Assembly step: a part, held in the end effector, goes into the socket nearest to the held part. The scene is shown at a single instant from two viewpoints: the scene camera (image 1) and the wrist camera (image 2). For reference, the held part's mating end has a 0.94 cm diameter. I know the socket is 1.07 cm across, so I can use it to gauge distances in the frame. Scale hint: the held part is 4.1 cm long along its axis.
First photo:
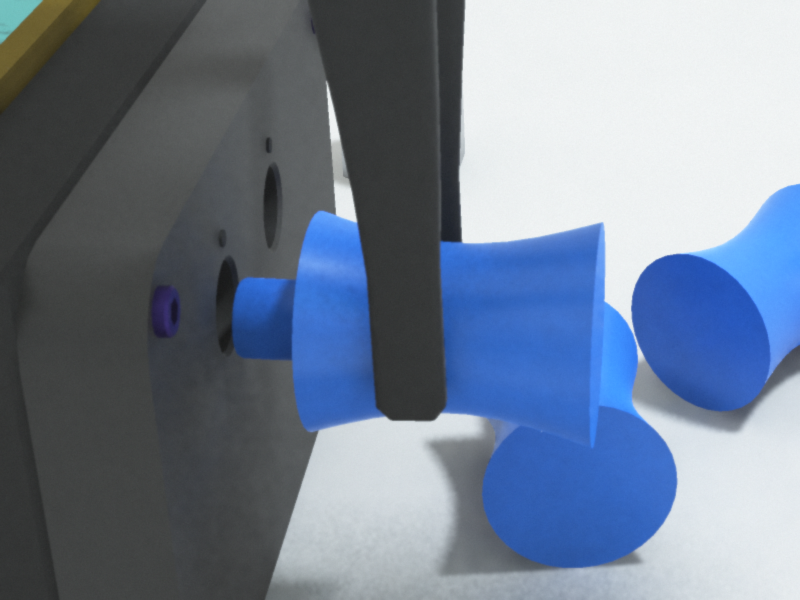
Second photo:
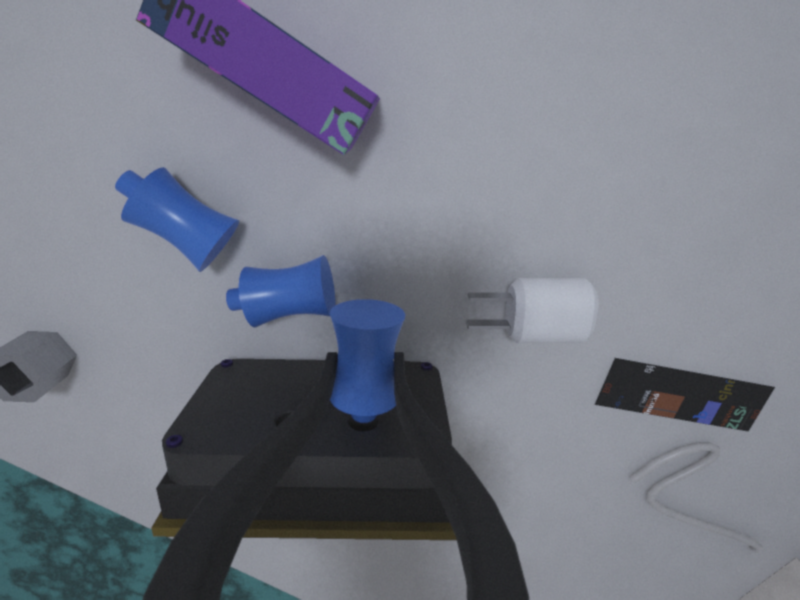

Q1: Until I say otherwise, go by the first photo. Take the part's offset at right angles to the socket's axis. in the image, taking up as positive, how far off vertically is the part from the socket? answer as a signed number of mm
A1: -1.3 mm
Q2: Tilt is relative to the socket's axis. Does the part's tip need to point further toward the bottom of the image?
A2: Yes
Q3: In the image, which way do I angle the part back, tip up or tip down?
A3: Tip down
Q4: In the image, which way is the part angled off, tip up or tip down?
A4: Tip up
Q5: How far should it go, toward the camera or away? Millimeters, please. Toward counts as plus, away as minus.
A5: +0.7 mm
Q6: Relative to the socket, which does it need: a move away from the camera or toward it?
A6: toward
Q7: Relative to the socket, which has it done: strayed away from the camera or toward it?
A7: away
